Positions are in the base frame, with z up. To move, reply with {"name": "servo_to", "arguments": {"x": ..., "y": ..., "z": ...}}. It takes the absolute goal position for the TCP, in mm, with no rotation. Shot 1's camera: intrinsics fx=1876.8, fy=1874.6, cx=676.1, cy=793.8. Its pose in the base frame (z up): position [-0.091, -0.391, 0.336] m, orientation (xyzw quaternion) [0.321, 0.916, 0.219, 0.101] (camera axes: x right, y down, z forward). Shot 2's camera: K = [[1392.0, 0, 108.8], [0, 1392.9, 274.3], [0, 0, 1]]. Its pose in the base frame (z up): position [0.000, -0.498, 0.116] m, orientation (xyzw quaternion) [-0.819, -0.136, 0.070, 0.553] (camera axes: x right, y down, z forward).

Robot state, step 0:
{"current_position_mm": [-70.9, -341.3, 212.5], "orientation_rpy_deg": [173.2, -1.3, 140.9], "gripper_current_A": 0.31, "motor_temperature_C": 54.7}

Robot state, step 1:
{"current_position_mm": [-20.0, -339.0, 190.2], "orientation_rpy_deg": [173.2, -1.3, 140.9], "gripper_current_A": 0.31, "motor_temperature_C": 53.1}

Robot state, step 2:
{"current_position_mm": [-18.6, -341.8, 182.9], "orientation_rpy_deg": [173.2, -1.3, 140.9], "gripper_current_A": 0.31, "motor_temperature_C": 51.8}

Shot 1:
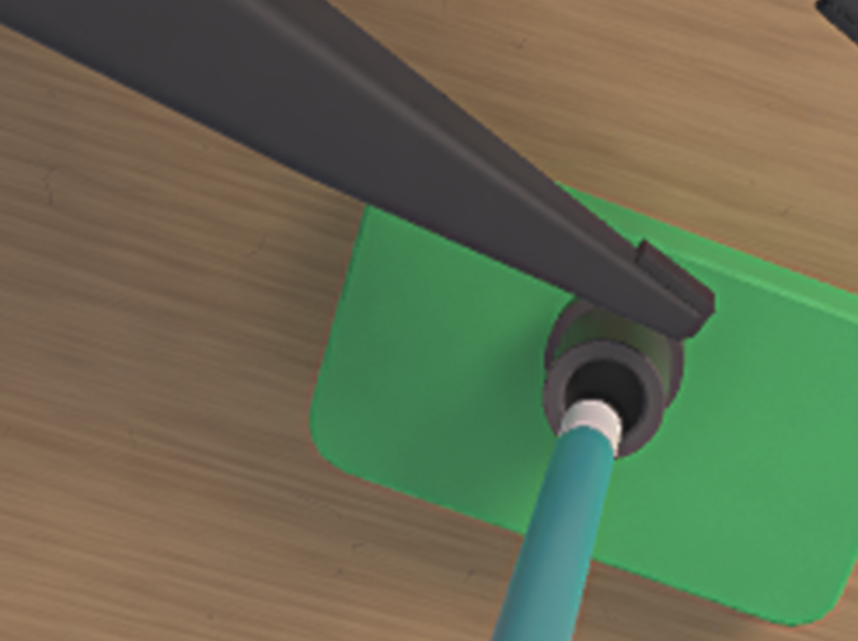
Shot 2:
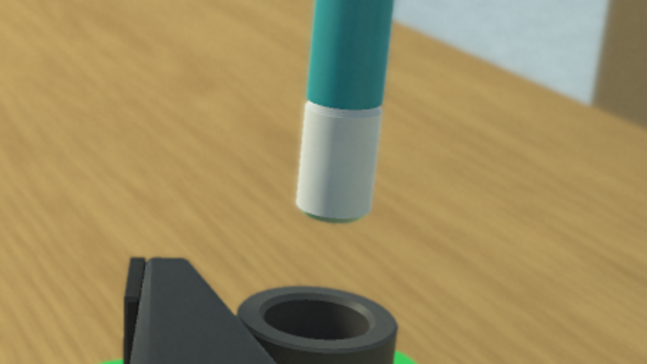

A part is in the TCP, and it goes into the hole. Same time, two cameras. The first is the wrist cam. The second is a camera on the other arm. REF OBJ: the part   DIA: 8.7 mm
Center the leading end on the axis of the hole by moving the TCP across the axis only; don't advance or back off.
{"name": "servo_to", "arguments": {"x": -19.3, "y": -341.5, "z": 182.9}}
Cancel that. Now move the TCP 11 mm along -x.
{"name": "servo_to", "arguments": {"x": -29.6, "y": -341.8, "z": 182.9}}
